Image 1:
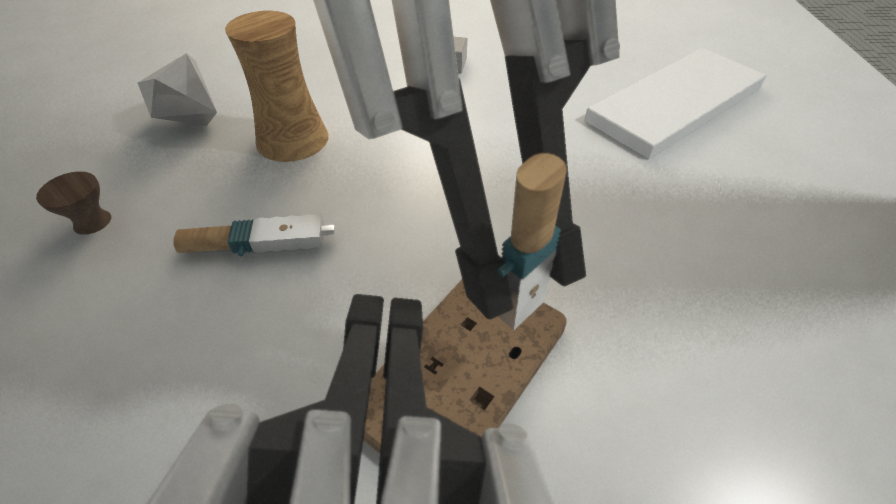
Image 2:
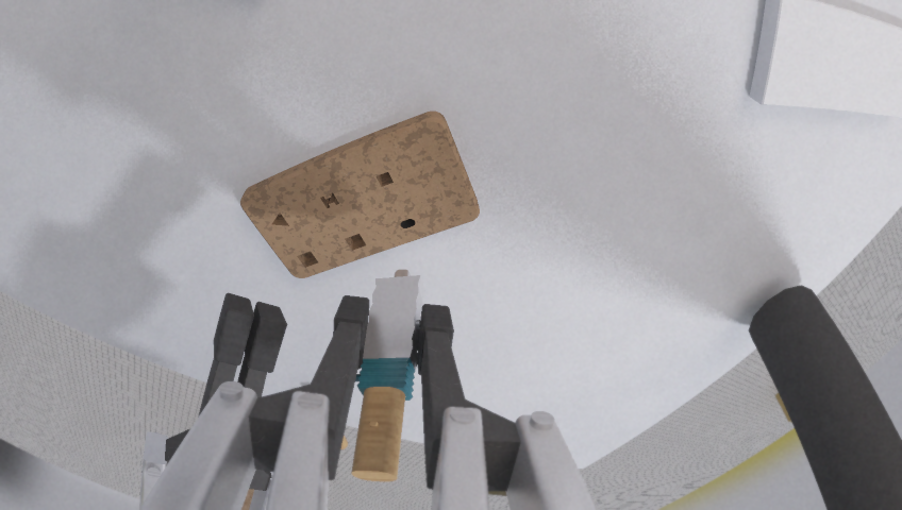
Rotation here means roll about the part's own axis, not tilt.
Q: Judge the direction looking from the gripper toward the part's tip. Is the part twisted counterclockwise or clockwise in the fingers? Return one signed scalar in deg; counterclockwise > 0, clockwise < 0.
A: 18
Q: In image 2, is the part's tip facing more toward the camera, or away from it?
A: Away
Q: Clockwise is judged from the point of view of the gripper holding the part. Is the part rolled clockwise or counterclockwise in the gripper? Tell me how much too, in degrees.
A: 18° counterclockwise
